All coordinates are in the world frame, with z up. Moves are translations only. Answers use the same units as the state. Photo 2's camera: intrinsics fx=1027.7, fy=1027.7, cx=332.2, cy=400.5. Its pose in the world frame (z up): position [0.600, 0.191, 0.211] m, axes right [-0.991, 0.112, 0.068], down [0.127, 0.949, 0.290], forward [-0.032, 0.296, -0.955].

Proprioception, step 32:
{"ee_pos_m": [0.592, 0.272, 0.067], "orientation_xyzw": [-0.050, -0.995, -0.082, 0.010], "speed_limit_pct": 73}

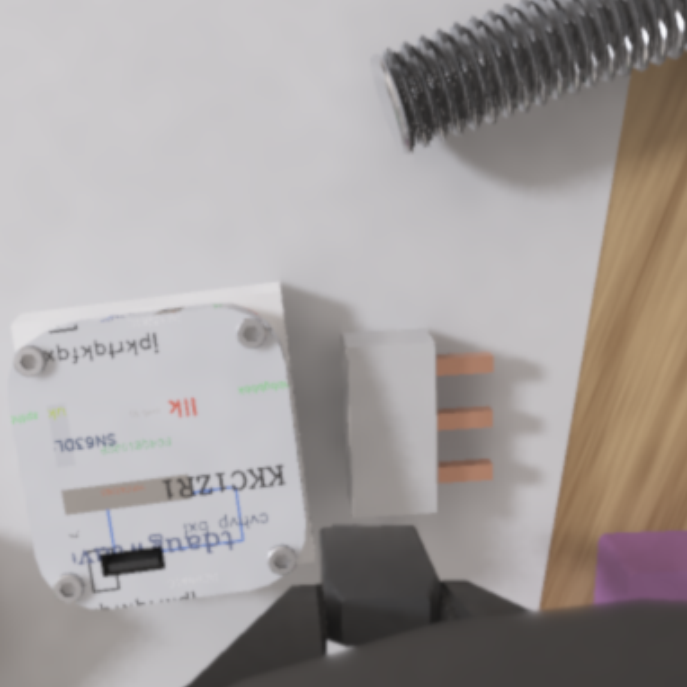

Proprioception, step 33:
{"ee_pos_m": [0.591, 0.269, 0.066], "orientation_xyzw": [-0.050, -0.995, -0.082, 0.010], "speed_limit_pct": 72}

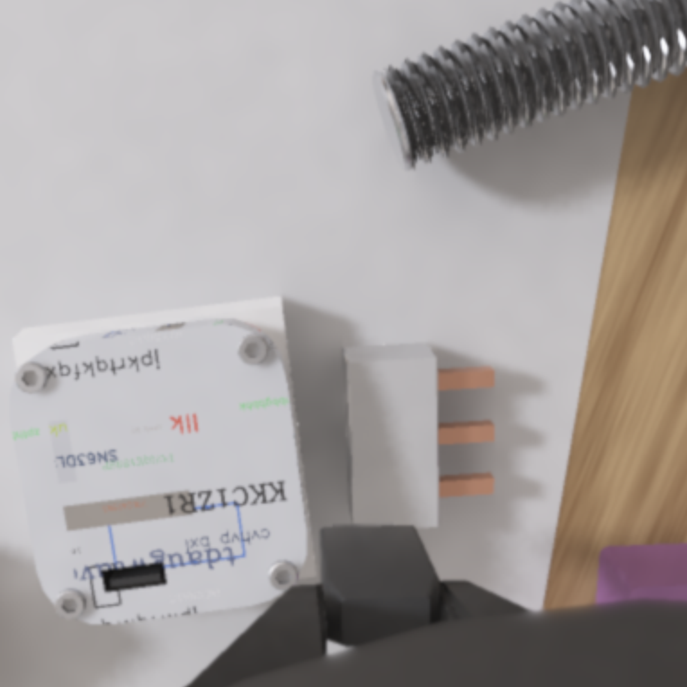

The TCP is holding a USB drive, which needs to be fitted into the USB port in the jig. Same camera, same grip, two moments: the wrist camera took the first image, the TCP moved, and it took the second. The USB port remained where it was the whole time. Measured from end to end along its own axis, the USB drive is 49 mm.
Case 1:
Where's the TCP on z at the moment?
0.066

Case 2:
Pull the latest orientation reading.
[-0.050, -0.995, -0.082, 0.010]
